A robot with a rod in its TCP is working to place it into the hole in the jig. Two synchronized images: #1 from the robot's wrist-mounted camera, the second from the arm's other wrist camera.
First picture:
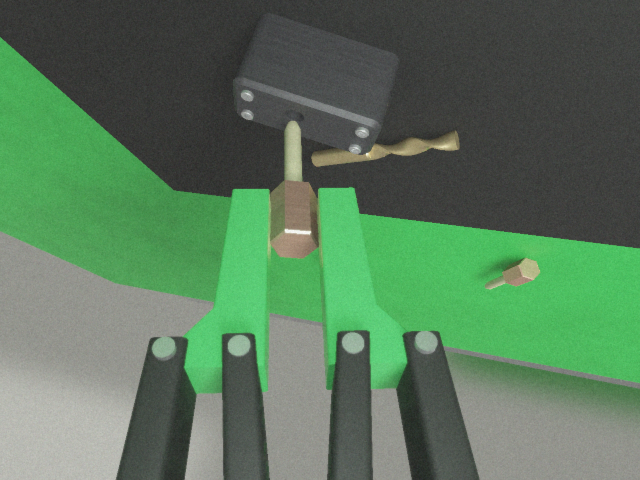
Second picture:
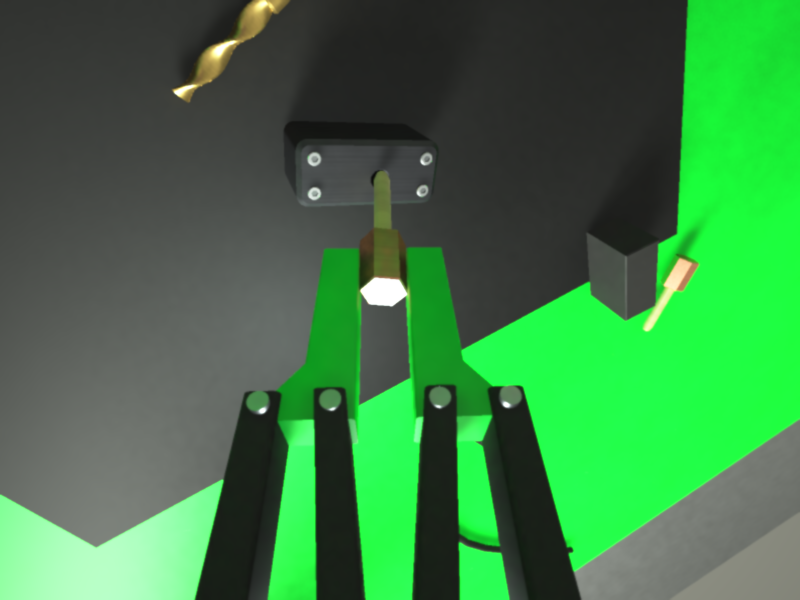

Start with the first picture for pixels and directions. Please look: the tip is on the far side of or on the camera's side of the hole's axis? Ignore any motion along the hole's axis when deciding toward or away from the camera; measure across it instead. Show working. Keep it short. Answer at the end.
The first picture: tip at [292, 125], hole at [294, 116]
The second picture: tip at [381, 175], hole at [379, 179]
Let g be the gap along the axis, d the offset away from the first picture's camera, and s the offset to the right in the first picture
s ≈ 0.4 mm
In the first picture it looks 2.9 mm out along the axis: 0.85 g + 0.53 d = 2.9
In the second picture it looks -0.4 mm out along the axis: 0.43 g - 0.55 d - 0.72 s = -0.4
Solving: g = 2.2 mm, d = 1.9 mm
Answer: Far side
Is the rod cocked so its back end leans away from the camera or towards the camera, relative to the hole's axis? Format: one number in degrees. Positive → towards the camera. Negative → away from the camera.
23
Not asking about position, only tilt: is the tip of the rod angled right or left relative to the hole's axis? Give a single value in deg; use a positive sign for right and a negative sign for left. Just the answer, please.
-13
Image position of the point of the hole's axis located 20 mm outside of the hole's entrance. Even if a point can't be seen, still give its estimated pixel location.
[276, 168]
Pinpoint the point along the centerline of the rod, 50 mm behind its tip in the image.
[294, 244]
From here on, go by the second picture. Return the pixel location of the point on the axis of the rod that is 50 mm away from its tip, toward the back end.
[383, 291]
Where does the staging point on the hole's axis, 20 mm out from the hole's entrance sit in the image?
[399, 199]
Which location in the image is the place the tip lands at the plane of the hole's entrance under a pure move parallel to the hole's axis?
[379, 173]
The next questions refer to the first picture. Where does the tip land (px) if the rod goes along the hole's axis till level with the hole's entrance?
[294, 119]
